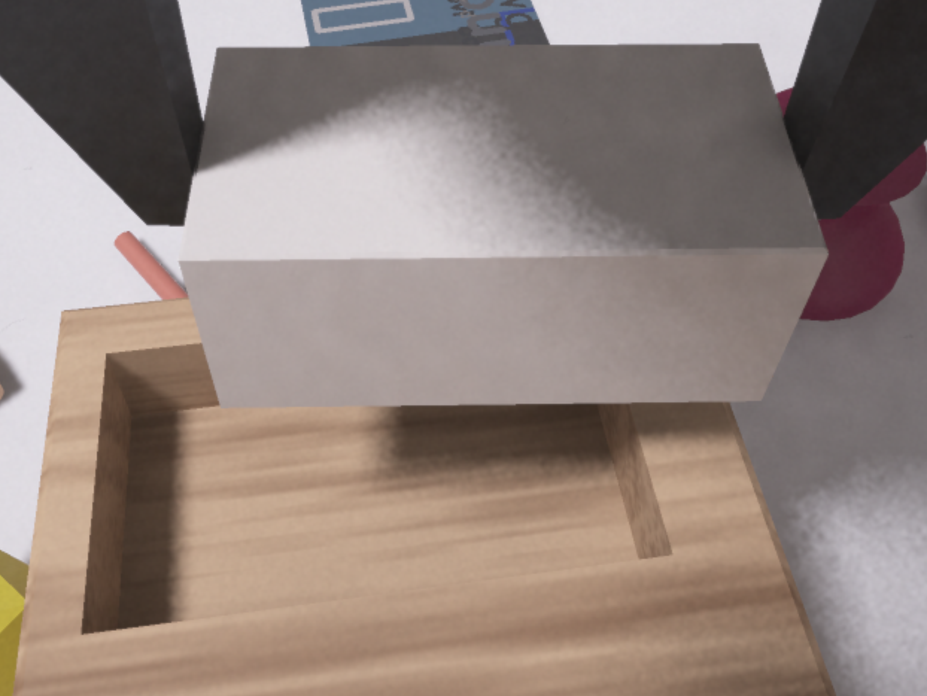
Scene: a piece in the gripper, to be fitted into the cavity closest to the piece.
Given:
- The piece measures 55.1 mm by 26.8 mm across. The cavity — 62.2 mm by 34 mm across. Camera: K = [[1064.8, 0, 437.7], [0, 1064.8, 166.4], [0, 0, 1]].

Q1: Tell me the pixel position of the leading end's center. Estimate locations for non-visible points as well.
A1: x=485, y=298

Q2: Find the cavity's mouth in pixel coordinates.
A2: x=369, y=447

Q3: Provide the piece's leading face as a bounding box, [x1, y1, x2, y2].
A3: [221, 202, 760, 409]

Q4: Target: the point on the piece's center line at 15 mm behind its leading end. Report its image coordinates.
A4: x=491, y=211

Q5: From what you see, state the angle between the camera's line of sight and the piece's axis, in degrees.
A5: 35°

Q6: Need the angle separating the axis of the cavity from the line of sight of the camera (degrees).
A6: 28°

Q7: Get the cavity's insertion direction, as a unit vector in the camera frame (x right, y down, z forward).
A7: [0.00, 0.68, 0.73]

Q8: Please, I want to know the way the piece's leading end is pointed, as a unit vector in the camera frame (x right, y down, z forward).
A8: [-0.01, 0.67, 0.74]

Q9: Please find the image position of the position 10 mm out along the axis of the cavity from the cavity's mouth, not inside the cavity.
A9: x=365, y=402

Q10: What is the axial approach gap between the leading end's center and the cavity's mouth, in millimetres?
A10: 16.0 mm

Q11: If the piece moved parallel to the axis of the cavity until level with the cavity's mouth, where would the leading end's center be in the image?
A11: x=480, y=375

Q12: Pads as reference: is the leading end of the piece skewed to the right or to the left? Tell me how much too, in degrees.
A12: 0°

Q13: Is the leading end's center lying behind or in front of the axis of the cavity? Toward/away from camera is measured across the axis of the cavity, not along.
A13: Behind

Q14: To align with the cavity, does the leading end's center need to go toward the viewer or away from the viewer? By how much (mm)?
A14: Toward, 9.4 mm

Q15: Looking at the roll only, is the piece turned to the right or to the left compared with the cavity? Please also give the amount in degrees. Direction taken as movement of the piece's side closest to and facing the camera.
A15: Left, 7°

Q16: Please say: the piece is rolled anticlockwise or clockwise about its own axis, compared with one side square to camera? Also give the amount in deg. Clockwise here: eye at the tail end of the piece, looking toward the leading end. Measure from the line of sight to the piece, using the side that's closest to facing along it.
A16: Anticlockwise, 6°

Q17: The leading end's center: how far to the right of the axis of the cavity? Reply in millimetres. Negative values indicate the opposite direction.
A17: +13.2

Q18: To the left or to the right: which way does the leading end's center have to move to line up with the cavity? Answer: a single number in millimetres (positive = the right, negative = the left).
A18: -13.2

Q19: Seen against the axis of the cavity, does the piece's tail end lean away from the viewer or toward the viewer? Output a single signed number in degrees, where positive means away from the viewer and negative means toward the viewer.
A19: -1
